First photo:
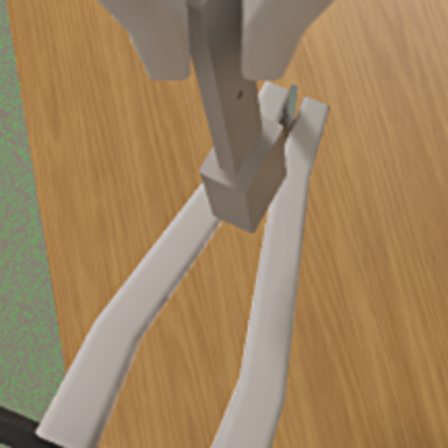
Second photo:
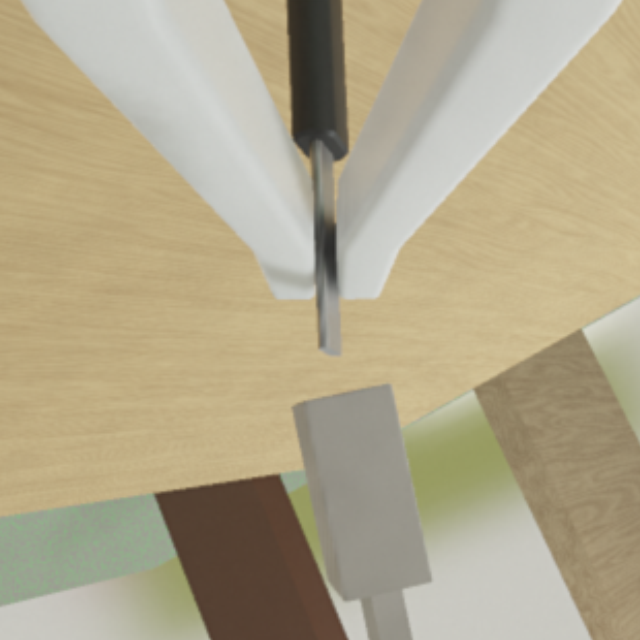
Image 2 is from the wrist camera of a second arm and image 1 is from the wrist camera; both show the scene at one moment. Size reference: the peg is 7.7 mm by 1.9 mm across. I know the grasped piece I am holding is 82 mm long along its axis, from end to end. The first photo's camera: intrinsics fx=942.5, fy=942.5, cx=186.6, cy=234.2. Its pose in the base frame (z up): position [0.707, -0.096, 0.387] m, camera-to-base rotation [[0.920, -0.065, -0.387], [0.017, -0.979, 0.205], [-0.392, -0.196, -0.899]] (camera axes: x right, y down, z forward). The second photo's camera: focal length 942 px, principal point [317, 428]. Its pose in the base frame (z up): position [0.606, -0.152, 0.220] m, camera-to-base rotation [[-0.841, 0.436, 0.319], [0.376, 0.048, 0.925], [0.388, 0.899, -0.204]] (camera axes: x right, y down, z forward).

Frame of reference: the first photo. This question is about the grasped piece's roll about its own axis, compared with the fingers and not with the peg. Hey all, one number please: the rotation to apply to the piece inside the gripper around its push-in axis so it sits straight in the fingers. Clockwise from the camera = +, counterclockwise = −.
-29.0°
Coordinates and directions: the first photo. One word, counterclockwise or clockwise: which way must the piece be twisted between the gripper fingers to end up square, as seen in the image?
counterclockwise
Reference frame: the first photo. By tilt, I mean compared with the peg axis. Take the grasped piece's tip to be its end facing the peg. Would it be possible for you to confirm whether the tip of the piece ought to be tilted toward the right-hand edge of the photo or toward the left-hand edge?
It ought to be tilted toward the left-hand edge.
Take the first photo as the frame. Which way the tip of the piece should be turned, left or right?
It should be turned to the left.
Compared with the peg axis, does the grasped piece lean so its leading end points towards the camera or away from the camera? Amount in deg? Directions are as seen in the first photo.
Towards, 8.8 degrees
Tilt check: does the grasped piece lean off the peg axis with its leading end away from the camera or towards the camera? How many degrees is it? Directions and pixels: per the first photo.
Towards, 8.8 degrees
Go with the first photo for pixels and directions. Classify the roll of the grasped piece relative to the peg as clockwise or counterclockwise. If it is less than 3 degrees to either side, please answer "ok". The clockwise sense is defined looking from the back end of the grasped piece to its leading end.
Clockwise
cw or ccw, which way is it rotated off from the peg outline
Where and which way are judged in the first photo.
cw
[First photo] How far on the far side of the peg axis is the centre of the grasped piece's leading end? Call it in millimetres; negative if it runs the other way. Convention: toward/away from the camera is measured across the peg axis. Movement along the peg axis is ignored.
-27
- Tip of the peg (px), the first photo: [292, 99]
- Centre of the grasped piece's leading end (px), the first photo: [249, 194]
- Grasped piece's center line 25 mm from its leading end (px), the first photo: [240, 146]
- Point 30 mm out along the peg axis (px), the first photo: [304, 55]
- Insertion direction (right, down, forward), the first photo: [0.03, 0.17, 0.99]
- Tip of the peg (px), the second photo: [330, 352]
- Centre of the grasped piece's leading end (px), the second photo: [338, 394]
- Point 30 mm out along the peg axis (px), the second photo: [339, 547]
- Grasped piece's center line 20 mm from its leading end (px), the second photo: [371, 551]
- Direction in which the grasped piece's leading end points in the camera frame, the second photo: [-0.21, -0.98, -0.02]
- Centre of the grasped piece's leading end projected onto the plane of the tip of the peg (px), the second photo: [334, 310]
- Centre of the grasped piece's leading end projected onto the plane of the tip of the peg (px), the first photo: [248, 203]
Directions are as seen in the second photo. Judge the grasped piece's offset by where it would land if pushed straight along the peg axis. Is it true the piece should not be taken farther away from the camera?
No
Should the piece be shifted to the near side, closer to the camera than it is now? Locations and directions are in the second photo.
No
